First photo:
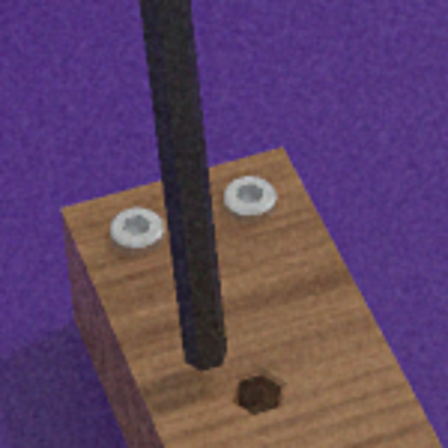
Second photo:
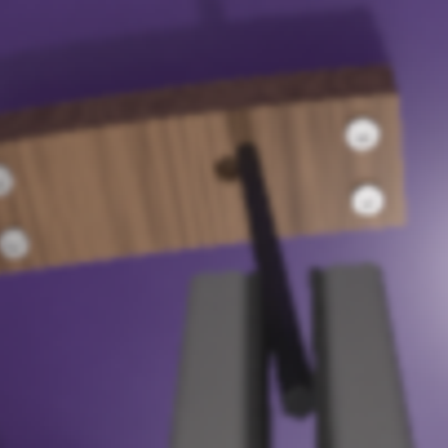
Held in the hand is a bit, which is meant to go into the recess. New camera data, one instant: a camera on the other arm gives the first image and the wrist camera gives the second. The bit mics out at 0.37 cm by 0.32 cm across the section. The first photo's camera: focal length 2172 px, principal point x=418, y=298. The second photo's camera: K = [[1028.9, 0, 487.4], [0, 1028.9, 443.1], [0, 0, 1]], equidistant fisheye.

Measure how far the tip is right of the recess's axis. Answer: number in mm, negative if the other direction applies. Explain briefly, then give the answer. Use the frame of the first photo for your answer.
Tip at x=206, y=357, recess at x=257, y=391
Gap along the axis ≈ 2.2 mm
Pushed straight in, it lands at x=206, y=374
Its miss has a component of 50.0 px left
Scale that way ≈ 12.18 px/mm
Offset = 50.0 / 12.18 = 4.1 mm
Answer: -4.1
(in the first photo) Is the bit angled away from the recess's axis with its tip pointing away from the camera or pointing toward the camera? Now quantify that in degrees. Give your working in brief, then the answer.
Tip at x=206, y=357
30 mm back along its center line: x=172, y=65
If it were straight, that would be at x=193, y=96
The difference has a component of 33.7 px away from the camera
At about 9.8 px/mm, that's 33.7 / 9.8 = 3.4 mm
Its rear end leans asin(3.4 / 30) = 7° that way, so its tip points toward the camera
Answer: toward, 7°
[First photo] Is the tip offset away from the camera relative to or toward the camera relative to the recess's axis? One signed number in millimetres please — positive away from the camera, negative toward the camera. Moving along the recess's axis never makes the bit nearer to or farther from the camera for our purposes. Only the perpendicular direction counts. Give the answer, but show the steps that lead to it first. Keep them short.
The first photo: tip at x=206, y=357, recess at x=257, y=391
The second photo: tip at x=246, y=152, recess at x=228, y=169
Let g be the gap along the axis, d the offset away from the first photo's camera, and s the offset to the right in the first photo
s ≈ -4.1 mm
In the first photo it looks 2.9 mm out along the axis: 0.61 g + 0.79 d + 0.01 s = 2.9
In the second photo it looks 2.2 mm across the axis (right is positive): 1.0 d - 0.03 s = 2.2
Solving: g = 2.1 mm, d = 2.1 mm
Answer: +2.1
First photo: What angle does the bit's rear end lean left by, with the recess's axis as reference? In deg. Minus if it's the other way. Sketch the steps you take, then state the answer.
Tip at x=206, y=357
30 mm back along its center line: x=172, y=65
If it were straight, that would be at x=193, y=96
The difference has a component of 20.2 px left
At about 14.0 px/mm, that's 20.2 / 14.0 = 1.4 mm
Its rear end leans asin(1.4 / 30) = 3° that way, so its tip points right
Answer: +3
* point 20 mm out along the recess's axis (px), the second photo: x=217, y=229
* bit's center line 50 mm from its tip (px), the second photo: x=282, y=326
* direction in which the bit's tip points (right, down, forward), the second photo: [-0.27, -0.59, 0.76]
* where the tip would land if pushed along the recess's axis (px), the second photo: x=247, y=146
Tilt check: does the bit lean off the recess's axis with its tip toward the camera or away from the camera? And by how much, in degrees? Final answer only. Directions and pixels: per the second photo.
away, 2°
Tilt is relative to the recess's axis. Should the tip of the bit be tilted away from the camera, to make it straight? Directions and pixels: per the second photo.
No
